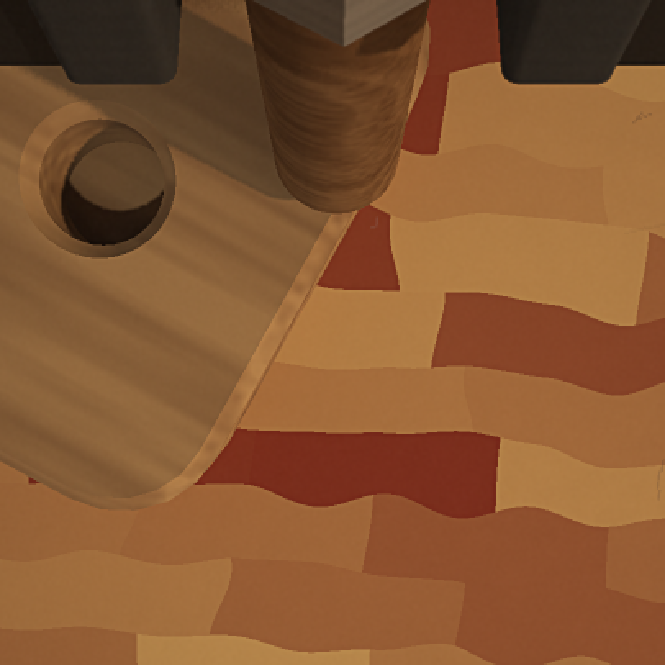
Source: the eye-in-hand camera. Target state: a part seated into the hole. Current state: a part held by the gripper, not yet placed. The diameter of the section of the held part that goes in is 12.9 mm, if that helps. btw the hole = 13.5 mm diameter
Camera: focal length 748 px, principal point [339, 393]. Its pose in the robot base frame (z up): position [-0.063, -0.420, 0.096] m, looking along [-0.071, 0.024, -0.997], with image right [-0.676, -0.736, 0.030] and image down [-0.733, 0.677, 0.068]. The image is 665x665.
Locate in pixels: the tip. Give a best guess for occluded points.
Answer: [336, 158]
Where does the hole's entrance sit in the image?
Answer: [97, 179]
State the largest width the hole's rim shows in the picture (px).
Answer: 130
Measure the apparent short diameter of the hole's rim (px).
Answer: 125
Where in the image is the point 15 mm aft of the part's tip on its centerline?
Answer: [337, 82]
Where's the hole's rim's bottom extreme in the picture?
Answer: [99, 243]
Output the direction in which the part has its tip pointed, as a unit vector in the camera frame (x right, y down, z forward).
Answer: [-0.01, 0.12, 0.99]
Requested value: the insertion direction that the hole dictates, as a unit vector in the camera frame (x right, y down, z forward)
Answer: [-0.03, -0.07, 1.00]
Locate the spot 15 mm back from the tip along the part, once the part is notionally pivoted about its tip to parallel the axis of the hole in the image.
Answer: [341, 115]
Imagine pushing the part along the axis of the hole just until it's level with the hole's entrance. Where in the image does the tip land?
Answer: [336, 160]
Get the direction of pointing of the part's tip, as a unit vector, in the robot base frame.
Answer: [-0.15, 0.11, -0.98]
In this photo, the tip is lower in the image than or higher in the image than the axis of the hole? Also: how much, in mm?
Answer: 2.1 mm higher
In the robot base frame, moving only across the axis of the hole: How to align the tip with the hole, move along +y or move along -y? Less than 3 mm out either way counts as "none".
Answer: +y
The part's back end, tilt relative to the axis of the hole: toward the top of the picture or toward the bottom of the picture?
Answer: up
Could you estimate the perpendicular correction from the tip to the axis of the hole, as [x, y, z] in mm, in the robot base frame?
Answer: [15.6, 20.1, 0.0]
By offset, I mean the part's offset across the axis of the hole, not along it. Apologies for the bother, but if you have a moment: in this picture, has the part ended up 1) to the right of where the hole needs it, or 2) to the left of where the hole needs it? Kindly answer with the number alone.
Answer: 1
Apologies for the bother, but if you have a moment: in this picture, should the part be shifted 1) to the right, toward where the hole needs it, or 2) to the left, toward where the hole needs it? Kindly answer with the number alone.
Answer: 2
